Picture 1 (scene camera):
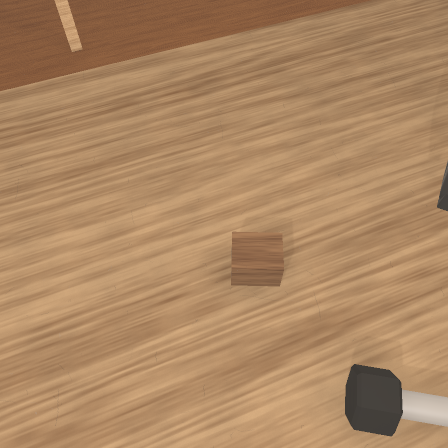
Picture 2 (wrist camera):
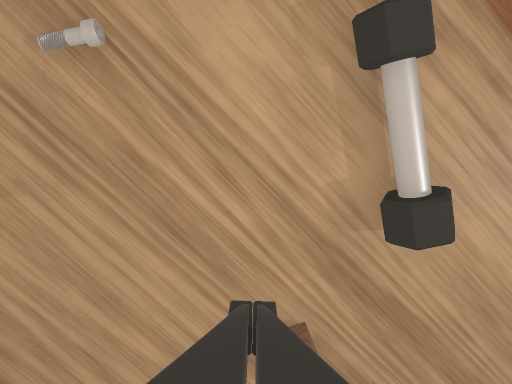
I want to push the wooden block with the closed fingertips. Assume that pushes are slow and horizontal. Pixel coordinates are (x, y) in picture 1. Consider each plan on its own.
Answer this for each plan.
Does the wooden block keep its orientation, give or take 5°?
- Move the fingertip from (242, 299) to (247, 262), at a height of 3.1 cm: No.
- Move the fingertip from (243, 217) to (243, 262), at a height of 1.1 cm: No.
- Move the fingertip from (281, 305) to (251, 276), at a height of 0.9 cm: No.
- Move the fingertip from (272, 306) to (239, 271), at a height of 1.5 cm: No.
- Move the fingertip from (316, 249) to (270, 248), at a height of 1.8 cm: No.
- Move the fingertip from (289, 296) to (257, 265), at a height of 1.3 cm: No.
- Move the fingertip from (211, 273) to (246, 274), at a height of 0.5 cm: No.
